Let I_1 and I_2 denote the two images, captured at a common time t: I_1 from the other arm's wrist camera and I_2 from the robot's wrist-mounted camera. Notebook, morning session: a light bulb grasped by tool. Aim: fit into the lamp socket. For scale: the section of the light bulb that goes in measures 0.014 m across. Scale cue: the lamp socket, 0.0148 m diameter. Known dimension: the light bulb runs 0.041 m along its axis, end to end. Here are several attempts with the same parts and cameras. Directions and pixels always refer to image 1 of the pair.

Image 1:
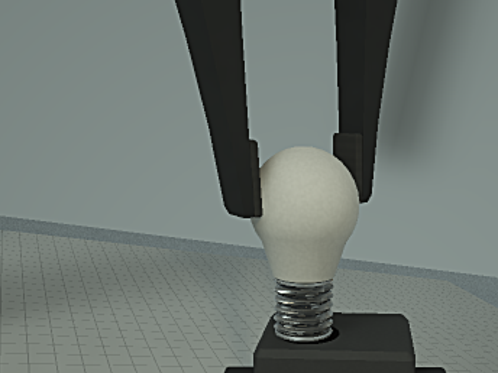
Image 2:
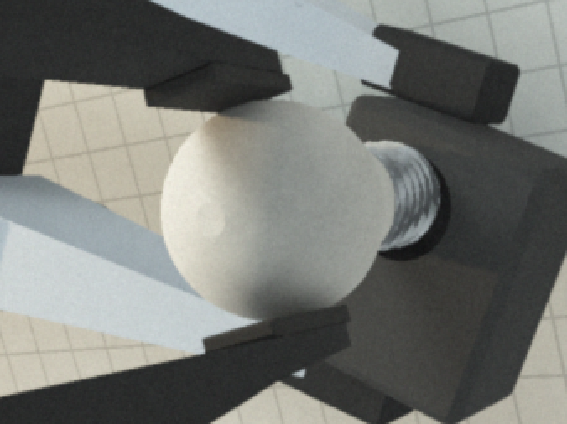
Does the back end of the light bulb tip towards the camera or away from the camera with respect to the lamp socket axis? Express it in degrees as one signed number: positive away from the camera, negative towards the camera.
1
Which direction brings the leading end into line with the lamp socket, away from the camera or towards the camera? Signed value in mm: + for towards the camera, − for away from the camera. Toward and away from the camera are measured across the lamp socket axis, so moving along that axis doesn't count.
-1
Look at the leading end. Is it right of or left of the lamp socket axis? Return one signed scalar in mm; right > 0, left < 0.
-1

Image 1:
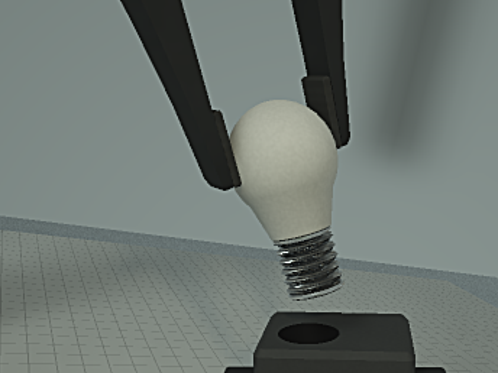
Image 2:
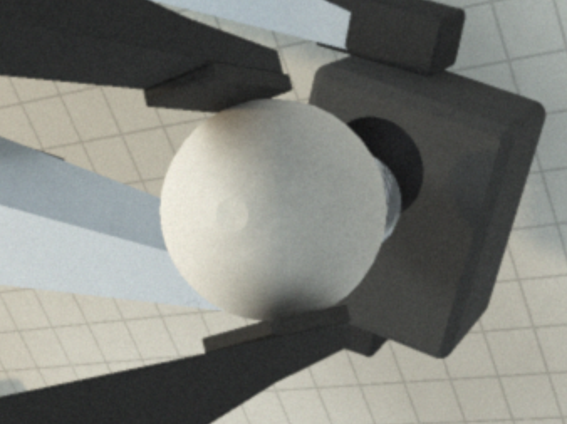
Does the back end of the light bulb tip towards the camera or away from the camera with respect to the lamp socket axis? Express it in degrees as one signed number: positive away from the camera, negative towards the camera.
3
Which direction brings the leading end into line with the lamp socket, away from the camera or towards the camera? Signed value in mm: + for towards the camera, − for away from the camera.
1
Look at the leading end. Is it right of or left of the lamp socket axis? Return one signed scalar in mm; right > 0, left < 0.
2

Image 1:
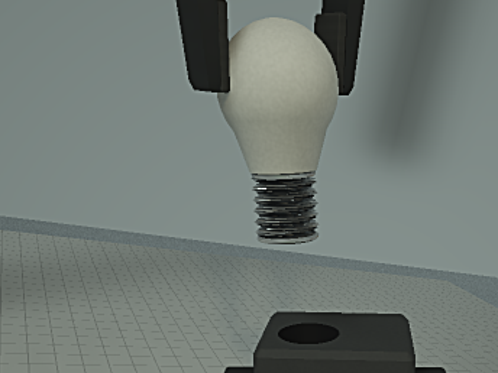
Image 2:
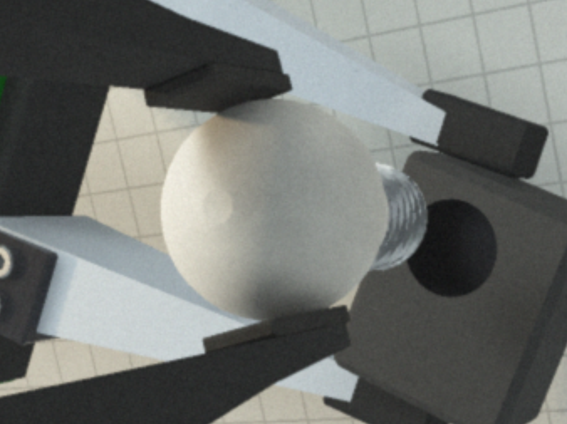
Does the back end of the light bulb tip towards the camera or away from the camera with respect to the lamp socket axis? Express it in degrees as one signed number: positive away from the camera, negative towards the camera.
1
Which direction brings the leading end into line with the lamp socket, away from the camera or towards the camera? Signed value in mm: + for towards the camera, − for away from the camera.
-2
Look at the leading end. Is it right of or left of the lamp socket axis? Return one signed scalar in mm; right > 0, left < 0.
-4

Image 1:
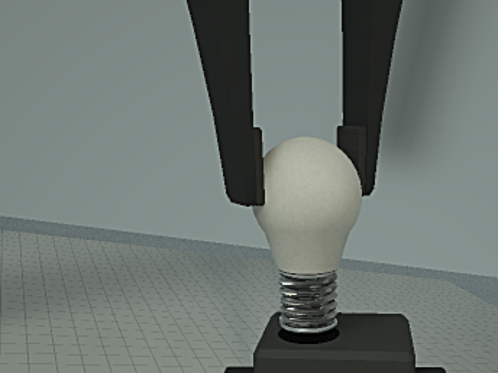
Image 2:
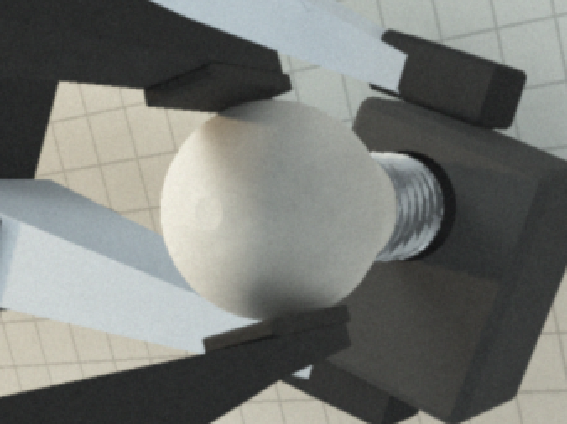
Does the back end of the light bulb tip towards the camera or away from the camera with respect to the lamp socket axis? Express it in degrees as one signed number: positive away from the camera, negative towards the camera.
0
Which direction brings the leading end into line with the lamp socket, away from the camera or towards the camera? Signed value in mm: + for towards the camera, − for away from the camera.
0
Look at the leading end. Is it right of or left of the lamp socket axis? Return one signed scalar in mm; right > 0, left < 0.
0

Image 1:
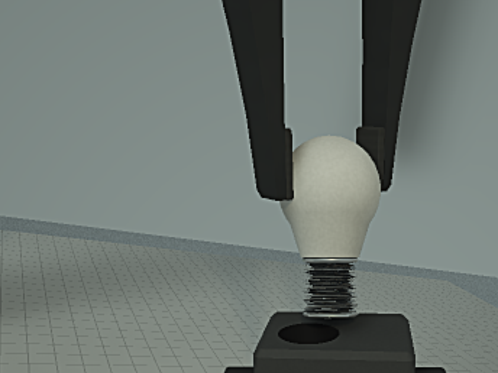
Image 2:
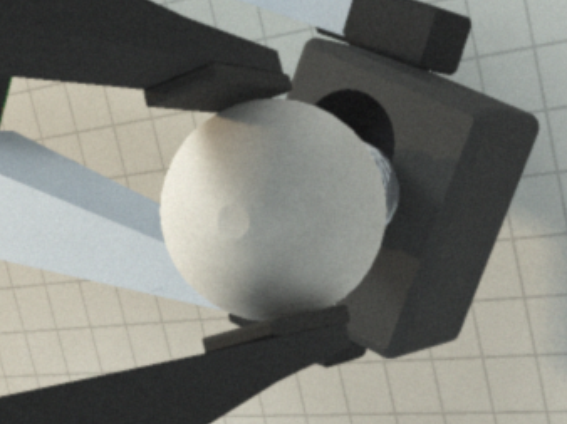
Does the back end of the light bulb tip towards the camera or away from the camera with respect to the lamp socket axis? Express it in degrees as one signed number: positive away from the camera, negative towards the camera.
14
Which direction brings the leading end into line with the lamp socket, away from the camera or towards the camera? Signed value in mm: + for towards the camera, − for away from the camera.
4
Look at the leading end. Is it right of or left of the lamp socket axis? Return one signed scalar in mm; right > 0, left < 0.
5
